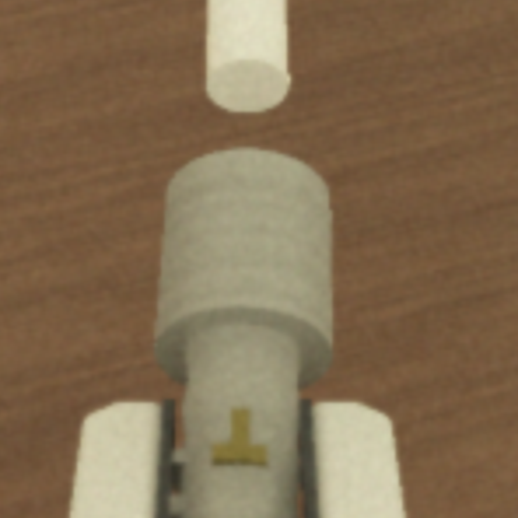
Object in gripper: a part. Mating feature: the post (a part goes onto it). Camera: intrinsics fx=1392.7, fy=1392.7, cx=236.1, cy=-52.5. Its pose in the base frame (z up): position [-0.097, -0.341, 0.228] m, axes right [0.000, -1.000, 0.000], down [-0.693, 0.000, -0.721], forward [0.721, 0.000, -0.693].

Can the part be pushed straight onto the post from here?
No. Move the part 3 mm nearer to the camera. Then slide it straight on.
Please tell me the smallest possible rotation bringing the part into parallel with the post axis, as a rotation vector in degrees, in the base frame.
[0, 0, 2]
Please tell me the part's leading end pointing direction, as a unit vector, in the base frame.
[1.00, -0.03, 0.00]
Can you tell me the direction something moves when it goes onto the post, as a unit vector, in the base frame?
[1.00, 0.00, 0.00]
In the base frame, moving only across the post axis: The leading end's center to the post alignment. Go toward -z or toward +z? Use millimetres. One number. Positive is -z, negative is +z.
-3
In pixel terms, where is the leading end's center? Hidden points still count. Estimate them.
(248, 197)
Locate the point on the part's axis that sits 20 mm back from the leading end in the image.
(243, 363)
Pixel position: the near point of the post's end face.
(247, 59)
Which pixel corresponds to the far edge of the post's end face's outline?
(247, 112)
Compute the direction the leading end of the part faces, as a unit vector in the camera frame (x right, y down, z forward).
[0.03, -0.69, 0.72]
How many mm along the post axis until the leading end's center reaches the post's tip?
13 mm
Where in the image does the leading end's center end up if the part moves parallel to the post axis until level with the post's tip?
(247, 104)
